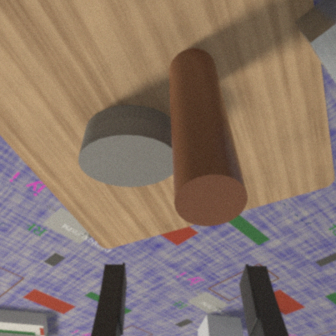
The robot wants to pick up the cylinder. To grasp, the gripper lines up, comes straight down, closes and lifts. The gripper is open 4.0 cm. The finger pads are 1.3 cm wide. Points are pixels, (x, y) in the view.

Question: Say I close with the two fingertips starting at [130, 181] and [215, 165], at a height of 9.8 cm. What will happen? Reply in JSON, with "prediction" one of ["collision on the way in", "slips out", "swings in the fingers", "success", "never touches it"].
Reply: {"prediction": "collision on the way in"}
